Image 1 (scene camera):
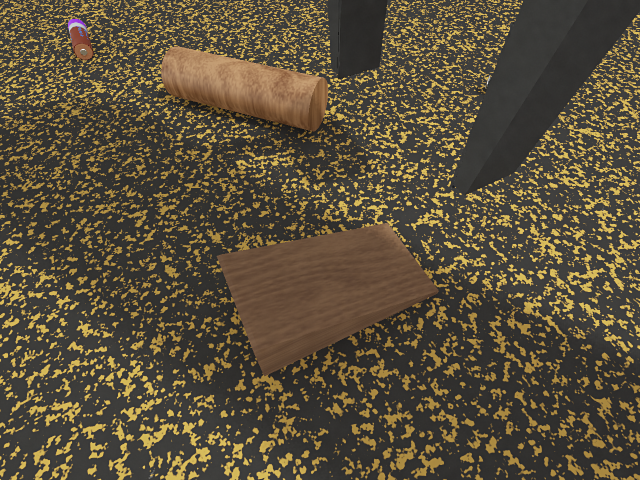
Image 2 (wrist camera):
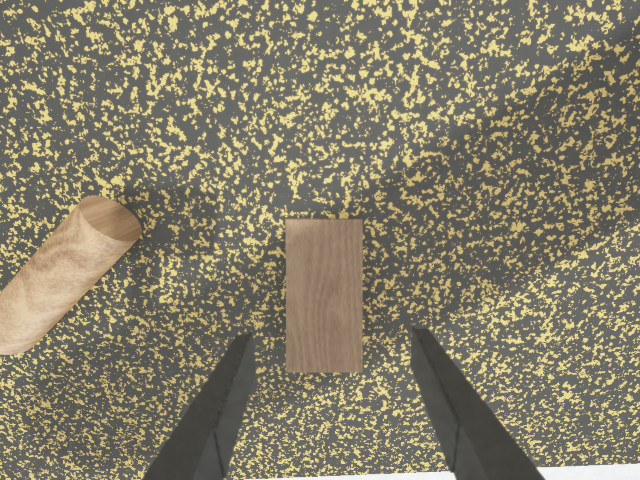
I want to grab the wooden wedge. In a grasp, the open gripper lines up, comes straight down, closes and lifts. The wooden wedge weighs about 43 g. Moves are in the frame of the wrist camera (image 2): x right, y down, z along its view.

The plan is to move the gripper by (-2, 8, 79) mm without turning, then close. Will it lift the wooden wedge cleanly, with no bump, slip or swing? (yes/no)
no

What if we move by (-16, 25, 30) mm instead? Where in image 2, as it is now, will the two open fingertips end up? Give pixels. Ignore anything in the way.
(232, 382) and (356, 379)

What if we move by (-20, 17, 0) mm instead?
(198, 398) and (354, 394)
